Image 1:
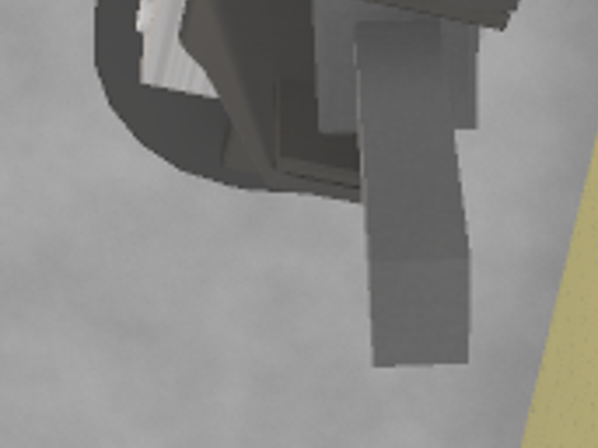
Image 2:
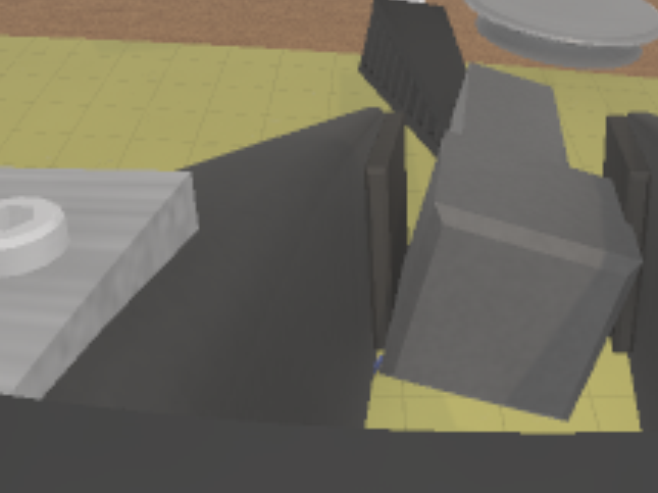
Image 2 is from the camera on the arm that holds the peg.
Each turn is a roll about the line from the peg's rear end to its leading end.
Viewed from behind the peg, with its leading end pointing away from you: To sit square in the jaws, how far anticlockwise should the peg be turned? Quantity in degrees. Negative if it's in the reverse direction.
17
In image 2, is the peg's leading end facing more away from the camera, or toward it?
away
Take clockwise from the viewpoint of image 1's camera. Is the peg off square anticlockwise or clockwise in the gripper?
anticlockwise
